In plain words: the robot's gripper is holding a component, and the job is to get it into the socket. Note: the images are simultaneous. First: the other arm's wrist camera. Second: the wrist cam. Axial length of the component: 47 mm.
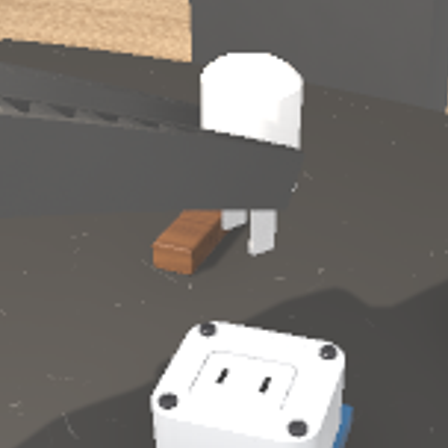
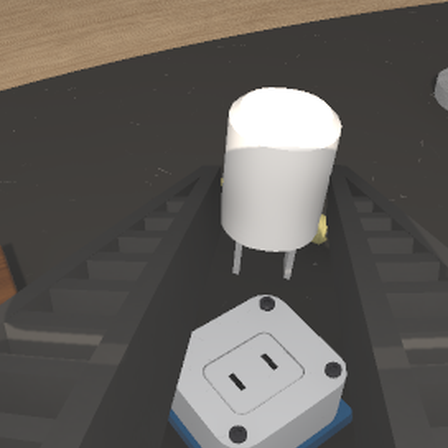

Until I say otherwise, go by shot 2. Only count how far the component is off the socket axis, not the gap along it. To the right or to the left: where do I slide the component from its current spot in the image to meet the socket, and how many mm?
To the left, 1 mm

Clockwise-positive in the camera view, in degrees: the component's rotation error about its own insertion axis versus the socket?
39.8°

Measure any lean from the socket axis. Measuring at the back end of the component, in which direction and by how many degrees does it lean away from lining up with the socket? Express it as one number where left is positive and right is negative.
-4.4°

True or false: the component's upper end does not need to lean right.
true

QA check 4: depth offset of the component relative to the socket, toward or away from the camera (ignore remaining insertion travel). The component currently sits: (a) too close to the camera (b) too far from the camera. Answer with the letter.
b
